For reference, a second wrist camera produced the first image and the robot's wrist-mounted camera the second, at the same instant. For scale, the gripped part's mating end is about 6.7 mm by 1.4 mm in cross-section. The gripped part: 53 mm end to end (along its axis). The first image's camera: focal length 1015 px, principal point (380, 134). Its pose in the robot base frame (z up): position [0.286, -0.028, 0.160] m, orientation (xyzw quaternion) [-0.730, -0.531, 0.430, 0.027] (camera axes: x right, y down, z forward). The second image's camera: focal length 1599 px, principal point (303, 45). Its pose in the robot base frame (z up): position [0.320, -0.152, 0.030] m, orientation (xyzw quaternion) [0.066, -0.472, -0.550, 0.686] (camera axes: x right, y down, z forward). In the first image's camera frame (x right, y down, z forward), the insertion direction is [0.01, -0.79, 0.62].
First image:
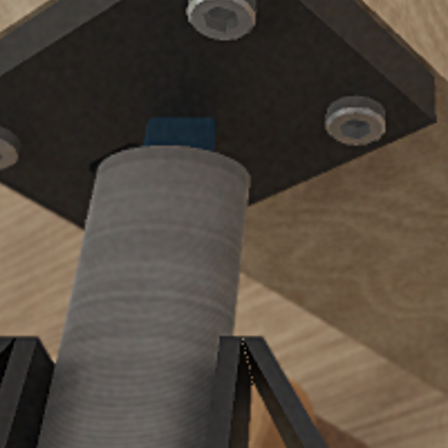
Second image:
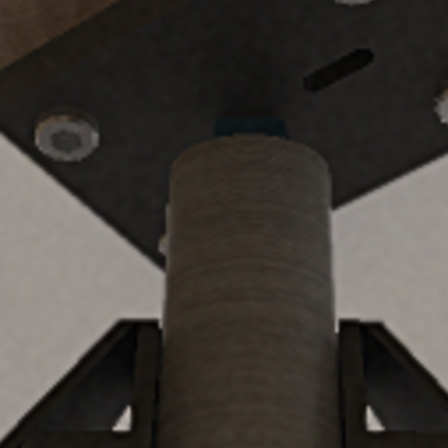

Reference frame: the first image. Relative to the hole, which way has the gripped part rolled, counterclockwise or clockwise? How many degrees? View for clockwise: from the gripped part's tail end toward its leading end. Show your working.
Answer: Across its leading end, its midline runs from (148, 121) to (217, 121)
Matched to the hole, that would run from (159, 134) to (207, 108)
So it's rolled about 37° clockwise
Answer: 37° clockwise
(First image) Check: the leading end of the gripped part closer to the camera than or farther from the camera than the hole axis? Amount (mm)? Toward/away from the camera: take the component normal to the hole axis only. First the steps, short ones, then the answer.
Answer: The first image: leading end at (182, 121), hole at (116, 159)
The second image: leading end at (249, 122), hole at (337, 70)
Let g be the gap along the axis, d the offset away from the first image's camera, and s the offset to the right in the first image
s ≈ 5.7 mm
In the first image it looks -4.7 mm out along the axis: 0.82 g + 0.58 d - 0.02 s = -4.7
In the second image it looks 4.3 mm out along the axis: 0.67 g - 0.69 d - 0.27 s = 4.3
Solving: g = 0.2 mm, d = -8.2 mm
Answer: 8.2 mm closer
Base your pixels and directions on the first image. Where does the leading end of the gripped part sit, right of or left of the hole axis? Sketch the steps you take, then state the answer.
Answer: Leading end at (182, 121), hole at (116, 159)
Gap along the axis ≈ 0.1 mm
Pushed straight in, it lands at (183, 120)
Its miss has a component of 58.9 px right
Scale that way ≈ 10.41 px/mm
Offset = 58.9 / 10.41 = 5.7 mm
Answer: Right
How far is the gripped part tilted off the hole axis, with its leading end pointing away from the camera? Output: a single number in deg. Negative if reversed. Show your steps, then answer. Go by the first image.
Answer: If it were straight, the gripped part would be seen about 52° from end-on
It's seen about 52° from end-on
Its tail end leans 52 - 52 = 0°
Answer: 0
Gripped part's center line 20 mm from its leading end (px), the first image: (153, 307)
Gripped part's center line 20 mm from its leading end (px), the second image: (249, 290)
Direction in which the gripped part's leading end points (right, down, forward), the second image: [-0.02, -0.65, 0.76]
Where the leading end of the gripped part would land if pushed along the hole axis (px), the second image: (249, 121)
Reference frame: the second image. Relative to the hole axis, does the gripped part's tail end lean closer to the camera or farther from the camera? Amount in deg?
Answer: 0°
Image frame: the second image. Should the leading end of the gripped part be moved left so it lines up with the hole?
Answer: No
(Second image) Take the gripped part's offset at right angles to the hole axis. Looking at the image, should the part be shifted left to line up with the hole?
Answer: No
